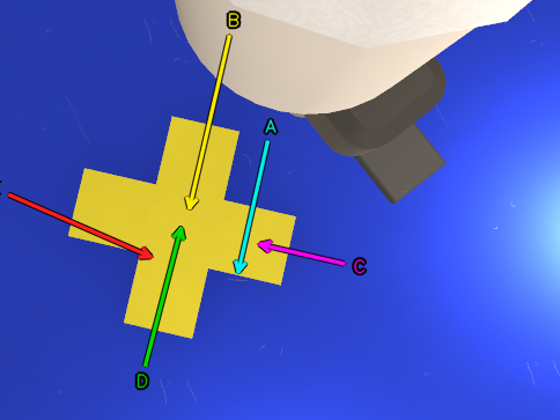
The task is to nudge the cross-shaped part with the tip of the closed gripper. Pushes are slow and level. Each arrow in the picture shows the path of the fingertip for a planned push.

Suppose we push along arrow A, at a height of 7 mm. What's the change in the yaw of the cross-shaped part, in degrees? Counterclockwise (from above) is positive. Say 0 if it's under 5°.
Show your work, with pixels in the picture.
The push goes from [267, 141] to [238, 271].
In the picture, it goes mostly down.
The center of mass is at [182, 225].
The push's line passes right of the center of mass.
Pushing down, right of the center of mass, turns it clockwise.
Answer: -33
